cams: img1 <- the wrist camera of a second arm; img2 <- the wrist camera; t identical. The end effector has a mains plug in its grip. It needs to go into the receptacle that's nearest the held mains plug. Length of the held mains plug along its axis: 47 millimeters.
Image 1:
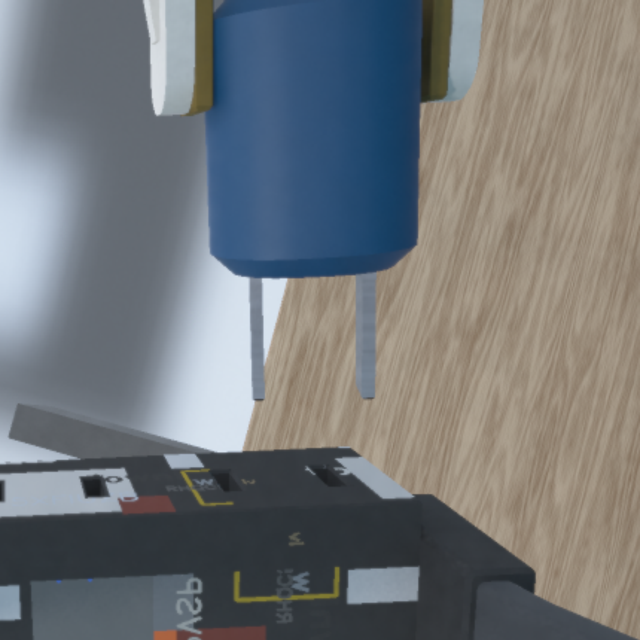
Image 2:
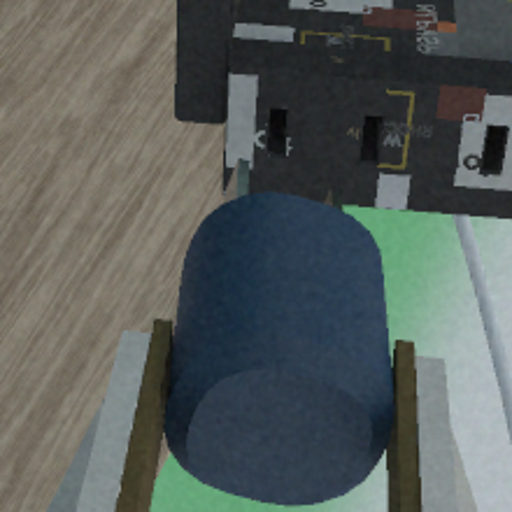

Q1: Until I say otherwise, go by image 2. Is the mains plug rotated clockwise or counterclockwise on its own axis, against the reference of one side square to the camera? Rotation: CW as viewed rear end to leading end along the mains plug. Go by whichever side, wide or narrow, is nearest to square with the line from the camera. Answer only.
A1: Clockwise
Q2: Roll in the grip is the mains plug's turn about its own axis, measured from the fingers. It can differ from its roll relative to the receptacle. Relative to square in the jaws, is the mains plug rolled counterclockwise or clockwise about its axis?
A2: Clockwise
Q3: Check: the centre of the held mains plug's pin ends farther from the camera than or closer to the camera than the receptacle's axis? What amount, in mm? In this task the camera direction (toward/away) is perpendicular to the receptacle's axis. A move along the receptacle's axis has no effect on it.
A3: Farther, 3 mm
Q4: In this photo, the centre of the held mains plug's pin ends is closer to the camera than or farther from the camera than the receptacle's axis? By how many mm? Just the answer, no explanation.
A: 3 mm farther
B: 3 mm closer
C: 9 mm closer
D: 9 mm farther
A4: A
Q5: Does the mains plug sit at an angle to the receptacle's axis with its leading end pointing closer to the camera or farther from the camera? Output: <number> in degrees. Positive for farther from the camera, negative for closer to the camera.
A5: 1
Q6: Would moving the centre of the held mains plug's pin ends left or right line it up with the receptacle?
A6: Right
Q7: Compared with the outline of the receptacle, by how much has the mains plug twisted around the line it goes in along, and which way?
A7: Clockwise, 15°.
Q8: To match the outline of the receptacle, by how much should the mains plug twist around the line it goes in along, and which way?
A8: Anticlockwise, 15°.
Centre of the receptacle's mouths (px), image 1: (278, 477)
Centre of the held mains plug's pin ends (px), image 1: (310, 394)
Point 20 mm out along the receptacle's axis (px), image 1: (281, 319)
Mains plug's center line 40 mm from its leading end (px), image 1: (307, 60)
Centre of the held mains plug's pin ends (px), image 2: (282, 191)
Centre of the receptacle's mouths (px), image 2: (323, 136)
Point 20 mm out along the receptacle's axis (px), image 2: (318, 221)
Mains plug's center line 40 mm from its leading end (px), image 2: (279, 392)
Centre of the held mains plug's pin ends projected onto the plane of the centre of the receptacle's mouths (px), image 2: (286, 151)
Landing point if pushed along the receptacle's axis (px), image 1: (308, 468)
